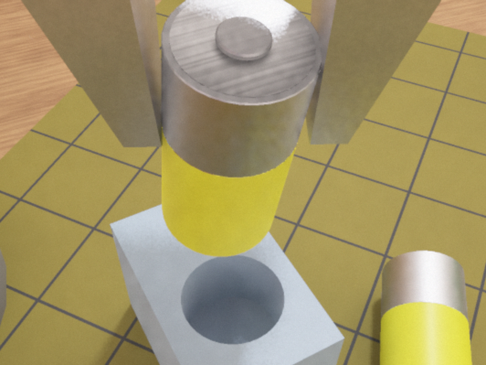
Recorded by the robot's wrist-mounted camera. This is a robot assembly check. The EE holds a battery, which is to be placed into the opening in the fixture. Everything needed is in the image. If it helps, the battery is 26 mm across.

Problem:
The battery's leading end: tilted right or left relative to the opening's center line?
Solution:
left
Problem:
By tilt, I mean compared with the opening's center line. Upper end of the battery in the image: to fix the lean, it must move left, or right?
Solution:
left
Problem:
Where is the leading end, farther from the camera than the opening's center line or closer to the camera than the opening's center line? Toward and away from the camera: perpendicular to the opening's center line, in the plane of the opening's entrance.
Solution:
farther
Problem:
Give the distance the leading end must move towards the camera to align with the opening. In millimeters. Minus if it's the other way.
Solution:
7.3
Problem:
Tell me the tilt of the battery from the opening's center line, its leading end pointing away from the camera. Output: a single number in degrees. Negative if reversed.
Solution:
8
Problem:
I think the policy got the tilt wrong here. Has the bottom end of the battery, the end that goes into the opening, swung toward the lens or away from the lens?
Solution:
away
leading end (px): [218, 207]
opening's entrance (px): [232, 297]
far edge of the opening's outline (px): [231, 254]
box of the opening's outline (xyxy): [180, 255, 284, 344]
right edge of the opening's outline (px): [284, 296]
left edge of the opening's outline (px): [180, 298]
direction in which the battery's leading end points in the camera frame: [-0.11, 0.51, 0.85]
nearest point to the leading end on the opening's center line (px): [232, 232]
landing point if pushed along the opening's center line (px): [220, 274]
